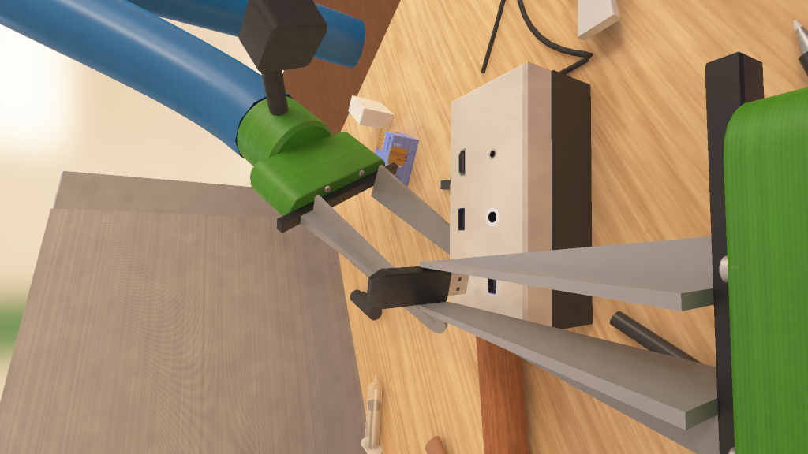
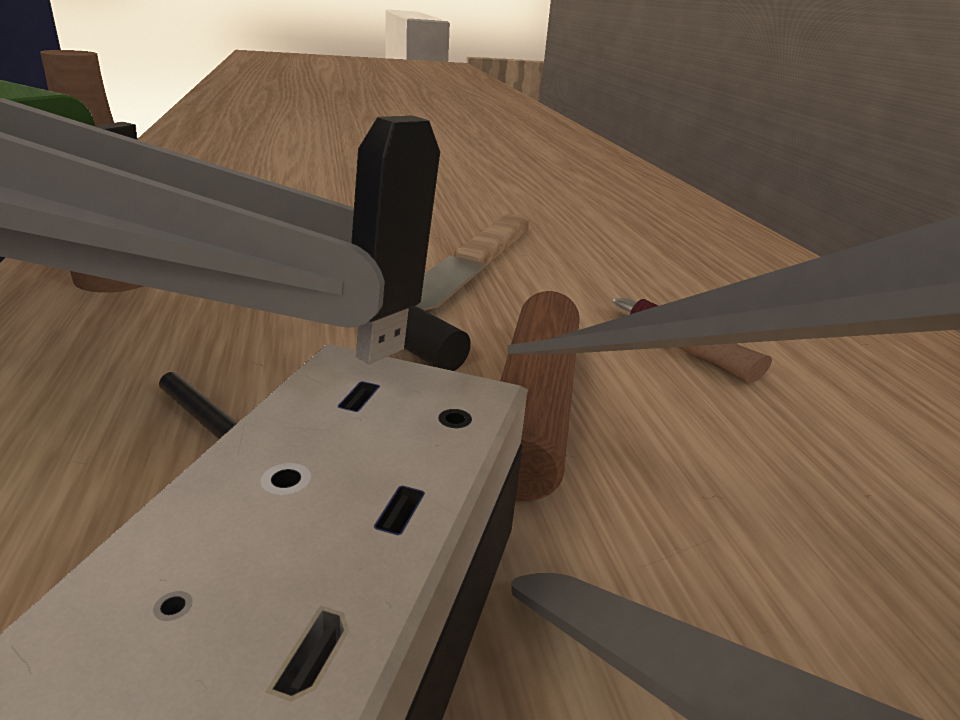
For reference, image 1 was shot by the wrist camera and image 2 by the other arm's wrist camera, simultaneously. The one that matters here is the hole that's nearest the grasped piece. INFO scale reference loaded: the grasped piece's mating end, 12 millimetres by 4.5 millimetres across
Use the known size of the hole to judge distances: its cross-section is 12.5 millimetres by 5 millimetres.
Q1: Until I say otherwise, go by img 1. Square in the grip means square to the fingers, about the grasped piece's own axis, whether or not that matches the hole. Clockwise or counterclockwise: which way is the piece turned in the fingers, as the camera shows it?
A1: clockwise
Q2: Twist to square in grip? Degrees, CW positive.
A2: -19°
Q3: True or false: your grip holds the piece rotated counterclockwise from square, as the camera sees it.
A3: False
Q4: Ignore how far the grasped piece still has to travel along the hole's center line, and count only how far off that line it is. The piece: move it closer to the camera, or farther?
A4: Closer
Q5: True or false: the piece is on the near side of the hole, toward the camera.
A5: False
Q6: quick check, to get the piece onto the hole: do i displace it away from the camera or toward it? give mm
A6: toward the camera, 5.5 mm
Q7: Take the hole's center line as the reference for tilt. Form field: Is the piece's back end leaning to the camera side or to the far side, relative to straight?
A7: The back end leans 5° to the far side.
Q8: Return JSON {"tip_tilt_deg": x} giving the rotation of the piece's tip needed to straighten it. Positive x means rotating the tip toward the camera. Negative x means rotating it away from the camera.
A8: {"tip_tilt_deg": -5}
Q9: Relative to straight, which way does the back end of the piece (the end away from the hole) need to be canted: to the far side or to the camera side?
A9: Camera side
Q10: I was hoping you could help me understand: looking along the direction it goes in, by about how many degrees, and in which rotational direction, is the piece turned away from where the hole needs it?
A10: 19° clockwise
